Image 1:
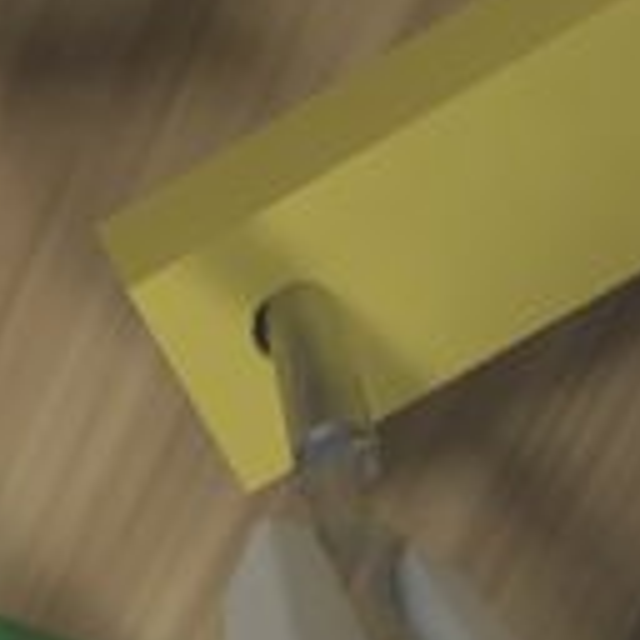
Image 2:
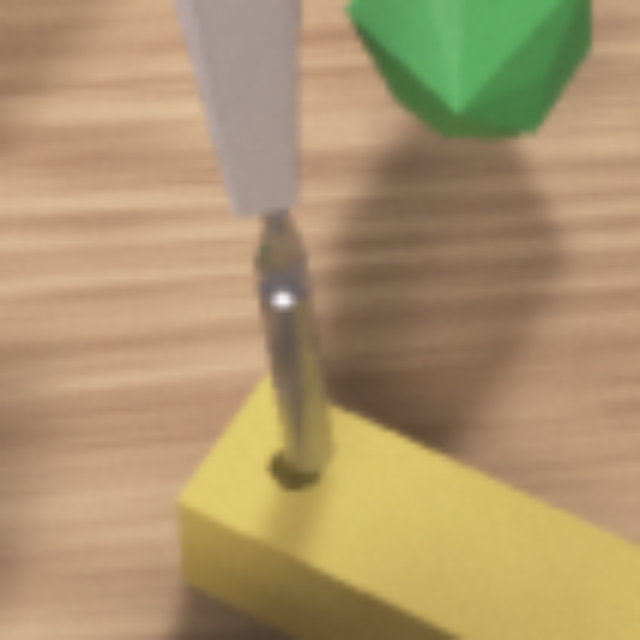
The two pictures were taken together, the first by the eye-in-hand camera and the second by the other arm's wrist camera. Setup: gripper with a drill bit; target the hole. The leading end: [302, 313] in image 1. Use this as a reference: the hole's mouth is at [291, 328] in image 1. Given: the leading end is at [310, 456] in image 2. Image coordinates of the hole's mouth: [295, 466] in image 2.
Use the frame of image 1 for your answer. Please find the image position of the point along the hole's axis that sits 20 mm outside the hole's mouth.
[349, 412]

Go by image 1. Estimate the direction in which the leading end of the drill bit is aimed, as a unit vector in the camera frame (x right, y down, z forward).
[0.10, -0.42, 0.90]

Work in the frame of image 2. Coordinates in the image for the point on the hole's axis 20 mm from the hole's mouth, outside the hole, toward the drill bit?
[294, 371]

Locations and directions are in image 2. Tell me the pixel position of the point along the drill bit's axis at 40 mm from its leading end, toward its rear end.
[274, 224]

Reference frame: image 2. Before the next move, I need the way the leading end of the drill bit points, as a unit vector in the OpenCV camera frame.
[0.08, 0.64, 0.76]

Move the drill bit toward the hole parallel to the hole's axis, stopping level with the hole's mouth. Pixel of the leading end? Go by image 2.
[310, 463]

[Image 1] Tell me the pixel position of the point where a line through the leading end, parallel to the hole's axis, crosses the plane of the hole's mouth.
[298, 307]

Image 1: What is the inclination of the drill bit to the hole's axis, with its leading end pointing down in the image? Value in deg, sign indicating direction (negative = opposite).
-2

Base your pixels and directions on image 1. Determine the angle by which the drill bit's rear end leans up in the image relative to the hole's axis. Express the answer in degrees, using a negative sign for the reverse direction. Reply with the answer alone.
-2

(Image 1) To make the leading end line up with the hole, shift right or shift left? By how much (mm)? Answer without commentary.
Left, 0.4 mm

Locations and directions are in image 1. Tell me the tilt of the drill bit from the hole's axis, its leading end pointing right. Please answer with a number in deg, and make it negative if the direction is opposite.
8

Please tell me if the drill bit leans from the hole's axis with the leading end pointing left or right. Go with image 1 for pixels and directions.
Right

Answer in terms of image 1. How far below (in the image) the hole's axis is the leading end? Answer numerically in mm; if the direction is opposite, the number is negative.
-1.8

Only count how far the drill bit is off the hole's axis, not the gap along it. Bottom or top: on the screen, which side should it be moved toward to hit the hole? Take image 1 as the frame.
bottom

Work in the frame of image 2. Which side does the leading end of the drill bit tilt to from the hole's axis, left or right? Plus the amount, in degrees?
Right, 6°

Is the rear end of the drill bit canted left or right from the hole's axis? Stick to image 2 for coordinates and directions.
Left

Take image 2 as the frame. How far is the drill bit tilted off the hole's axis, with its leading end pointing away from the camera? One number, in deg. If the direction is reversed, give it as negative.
-6

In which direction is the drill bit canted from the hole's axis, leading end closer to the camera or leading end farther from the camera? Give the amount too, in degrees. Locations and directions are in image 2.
Closer, 6°
